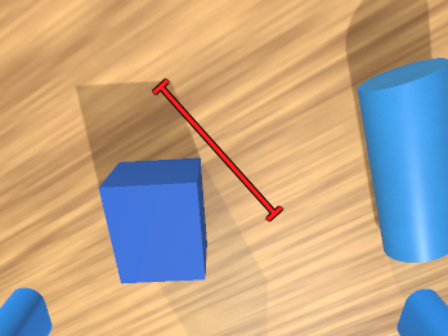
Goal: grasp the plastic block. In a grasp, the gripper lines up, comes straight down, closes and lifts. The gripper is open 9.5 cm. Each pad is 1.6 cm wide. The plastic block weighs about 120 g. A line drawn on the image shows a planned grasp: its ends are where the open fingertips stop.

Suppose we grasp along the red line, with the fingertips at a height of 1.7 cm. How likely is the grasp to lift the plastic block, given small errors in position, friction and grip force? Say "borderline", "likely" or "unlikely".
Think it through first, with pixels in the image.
Open fingertips: (160, 86) and (274, 213)
Way in: clear.
Between the pads: nothing. They close 0.5 cm to the side of it.
Answer: unlikely
